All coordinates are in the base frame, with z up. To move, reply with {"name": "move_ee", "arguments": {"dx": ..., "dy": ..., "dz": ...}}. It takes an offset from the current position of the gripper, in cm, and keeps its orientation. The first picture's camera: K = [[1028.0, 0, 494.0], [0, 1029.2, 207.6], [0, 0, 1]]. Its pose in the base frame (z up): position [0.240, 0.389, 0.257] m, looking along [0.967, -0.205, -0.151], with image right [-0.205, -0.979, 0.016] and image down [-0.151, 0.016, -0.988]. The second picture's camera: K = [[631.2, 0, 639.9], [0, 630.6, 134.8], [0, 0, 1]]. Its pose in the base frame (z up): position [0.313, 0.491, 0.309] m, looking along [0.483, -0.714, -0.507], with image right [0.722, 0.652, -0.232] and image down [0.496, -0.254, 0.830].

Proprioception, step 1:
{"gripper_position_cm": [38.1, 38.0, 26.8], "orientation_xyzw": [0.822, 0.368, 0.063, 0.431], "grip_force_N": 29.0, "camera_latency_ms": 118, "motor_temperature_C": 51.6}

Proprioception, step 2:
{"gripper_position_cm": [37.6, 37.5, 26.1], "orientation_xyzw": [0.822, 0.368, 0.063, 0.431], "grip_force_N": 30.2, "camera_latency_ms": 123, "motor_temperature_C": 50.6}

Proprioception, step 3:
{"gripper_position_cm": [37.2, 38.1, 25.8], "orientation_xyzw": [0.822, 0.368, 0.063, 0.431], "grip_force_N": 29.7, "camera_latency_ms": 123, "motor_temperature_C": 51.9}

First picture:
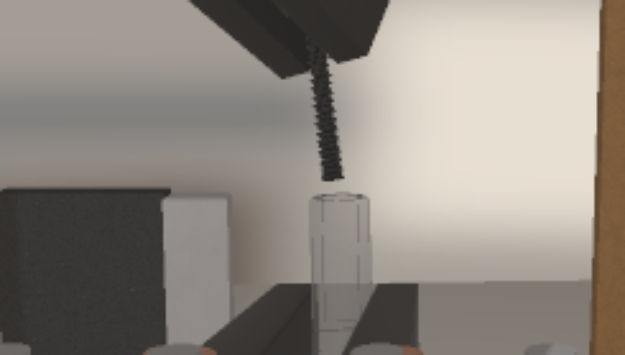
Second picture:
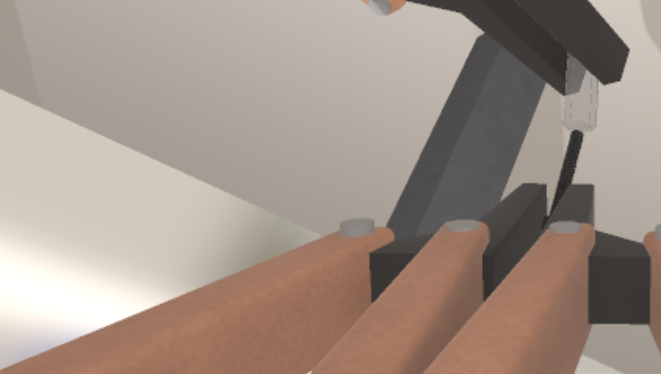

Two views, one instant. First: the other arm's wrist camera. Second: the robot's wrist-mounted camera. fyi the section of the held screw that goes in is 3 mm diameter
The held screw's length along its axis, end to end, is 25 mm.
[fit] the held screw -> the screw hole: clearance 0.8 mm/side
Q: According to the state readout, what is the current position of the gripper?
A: [37.2, 38.1, 25.8]

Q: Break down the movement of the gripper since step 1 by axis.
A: [-0.9, 0.1, -1.0]

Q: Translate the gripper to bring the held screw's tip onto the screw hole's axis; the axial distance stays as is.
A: {"name": "move_ee", "arguments": {"dx": 0.1, "dy": -0.1, "dz": 0.0}}
